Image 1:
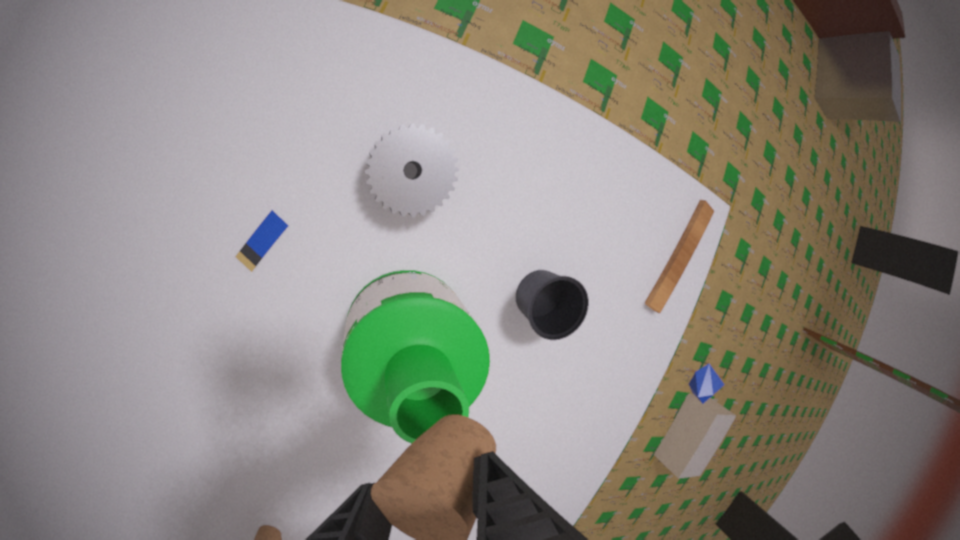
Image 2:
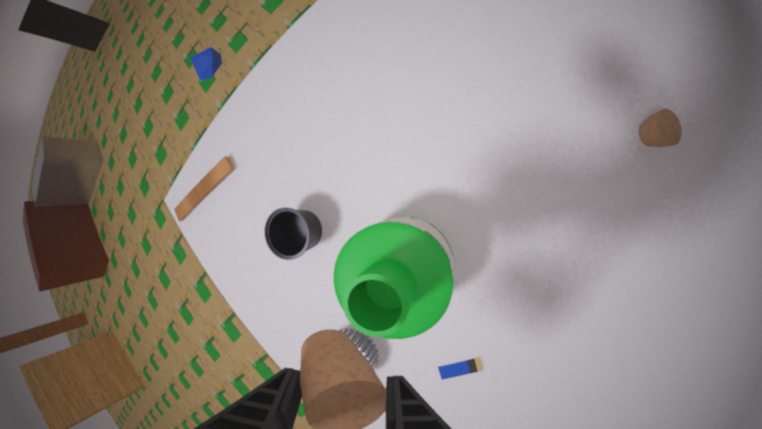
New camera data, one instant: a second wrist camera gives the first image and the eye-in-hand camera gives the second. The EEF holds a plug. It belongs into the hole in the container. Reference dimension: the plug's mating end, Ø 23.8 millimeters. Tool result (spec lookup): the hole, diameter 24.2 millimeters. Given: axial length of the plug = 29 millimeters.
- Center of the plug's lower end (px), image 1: [465, 440]
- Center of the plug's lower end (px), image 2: [326, 349]
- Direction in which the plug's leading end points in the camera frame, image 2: [-0.35, -0.25, 0.90]
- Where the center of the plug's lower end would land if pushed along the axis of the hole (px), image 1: [444, 388]
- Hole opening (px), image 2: [374, 306]

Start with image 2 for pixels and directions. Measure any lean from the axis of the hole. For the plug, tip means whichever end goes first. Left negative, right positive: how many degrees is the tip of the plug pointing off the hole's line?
-34°

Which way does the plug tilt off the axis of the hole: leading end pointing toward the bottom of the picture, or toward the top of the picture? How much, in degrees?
Up, 11 degrees

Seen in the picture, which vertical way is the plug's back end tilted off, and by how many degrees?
Down, 11°

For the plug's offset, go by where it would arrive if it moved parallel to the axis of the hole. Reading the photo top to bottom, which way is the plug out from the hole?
Toward the bottom
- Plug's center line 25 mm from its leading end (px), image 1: [425, 504]
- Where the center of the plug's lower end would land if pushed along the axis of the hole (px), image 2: [352, 319]

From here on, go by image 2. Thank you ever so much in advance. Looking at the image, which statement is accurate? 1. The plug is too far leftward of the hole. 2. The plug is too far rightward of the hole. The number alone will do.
1

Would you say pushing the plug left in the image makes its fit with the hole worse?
Yes
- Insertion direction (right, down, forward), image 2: [0.24, -0.06, 0.97]
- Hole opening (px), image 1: [430, 415]
